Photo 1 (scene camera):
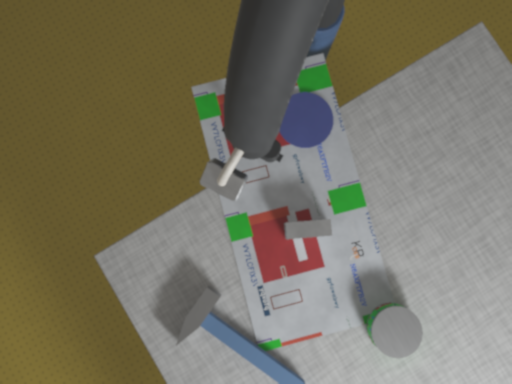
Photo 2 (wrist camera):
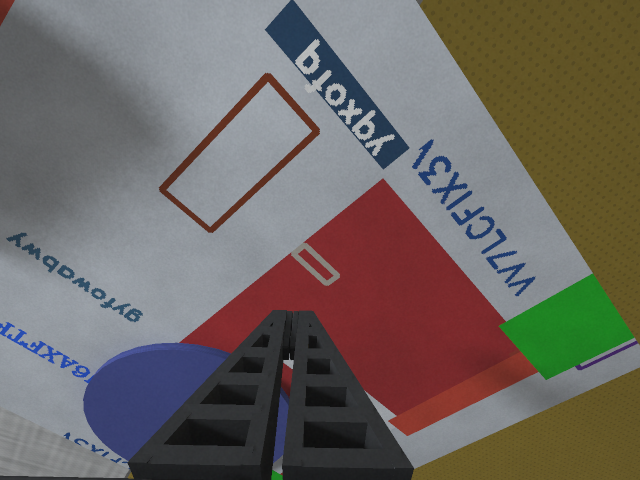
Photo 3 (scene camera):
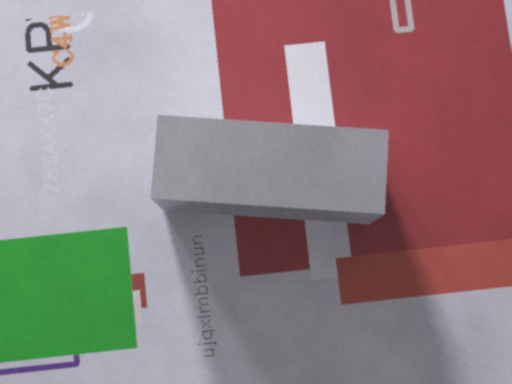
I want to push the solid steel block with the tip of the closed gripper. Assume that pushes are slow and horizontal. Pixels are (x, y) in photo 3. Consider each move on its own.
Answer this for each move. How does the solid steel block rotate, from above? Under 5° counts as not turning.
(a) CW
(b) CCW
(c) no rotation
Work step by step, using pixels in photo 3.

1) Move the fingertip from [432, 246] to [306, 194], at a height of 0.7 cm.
Center of mass: [269, 172]
Looking along the push, its line passes 0.1 cm left of the center of mass.
That leaves almost no lever to turn it.
Answer: c

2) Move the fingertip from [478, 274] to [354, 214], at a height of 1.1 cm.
Center of mass: [269, 172]
Looking along the push, its line passes 0.1 cm right of the center of mass.
That leaves almost no lever to turn it.
Answer: c

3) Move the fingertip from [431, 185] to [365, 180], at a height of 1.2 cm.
Center of mass: [269, 172]
The line of the push goes through the center of mass.
That leaves almost no lever to turn it.
Answer: c

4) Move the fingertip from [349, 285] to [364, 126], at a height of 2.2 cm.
Center of mass: [269, 172]
Looking along the push, its line passes 3.2 cm right of the center of mass.
Pushing on the right turns it counterclockwise.
Answer: b

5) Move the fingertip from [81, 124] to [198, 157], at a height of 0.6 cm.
Center of mass: [269, 172]
The line of the push goes through the center of mass.
That leaves almost no lever to turn it.
Answer: c
